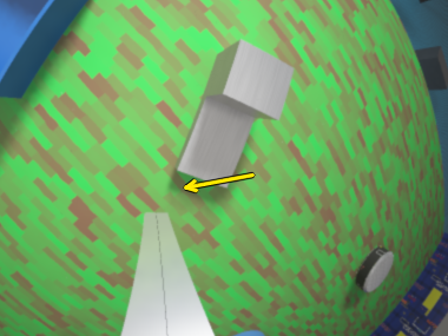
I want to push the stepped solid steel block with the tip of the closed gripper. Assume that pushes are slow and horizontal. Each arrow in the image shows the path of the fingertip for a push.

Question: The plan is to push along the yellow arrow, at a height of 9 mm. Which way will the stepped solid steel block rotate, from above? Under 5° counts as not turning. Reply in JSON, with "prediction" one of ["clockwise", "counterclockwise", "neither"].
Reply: {"prediction": "clockwise"}

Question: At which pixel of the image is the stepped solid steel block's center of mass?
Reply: (237, 100)

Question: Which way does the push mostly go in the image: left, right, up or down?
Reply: left

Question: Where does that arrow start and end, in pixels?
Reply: From (252, 175) to (186, 187)
